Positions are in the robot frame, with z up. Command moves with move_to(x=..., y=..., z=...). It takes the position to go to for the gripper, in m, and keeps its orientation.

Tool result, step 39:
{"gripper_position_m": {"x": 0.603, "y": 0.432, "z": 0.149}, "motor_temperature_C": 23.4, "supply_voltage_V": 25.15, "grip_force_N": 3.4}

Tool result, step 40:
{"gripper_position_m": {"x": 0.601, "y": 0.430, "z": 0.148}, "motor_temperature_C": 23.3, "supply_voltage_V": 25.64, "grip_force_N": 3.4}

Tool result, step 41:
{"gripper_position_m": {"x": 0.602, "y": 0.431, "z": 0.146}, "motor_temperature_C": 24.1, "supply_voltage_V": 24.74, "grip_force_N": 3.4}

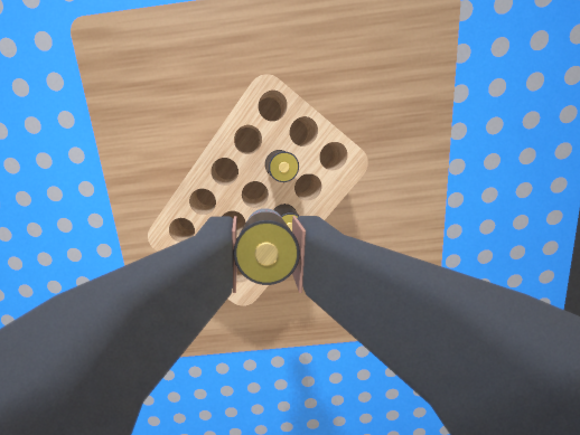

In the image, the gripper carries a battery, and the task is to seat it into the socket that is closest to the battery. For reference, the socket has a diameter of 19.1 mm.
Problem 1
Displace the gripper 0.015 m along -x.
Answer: move_to(x=0.587, y=0.431, z=0.146)
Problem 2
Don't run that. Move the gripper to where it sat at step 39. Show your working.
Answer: Now at {"x": 0.602, "y": 0.431, "z": 0.146}
Move by {"x": 0.001, "y": 0.001, "z": 0.003}
x: 0.602 + 0.001 = 0.603
y: 0.431 + 0.001 = 0.432
z: 0.146 + 0.003 = 0.149
So: move_to(x=0.603, y=0.432, z=0.149)
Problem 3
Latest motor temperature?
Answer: 24.1 C
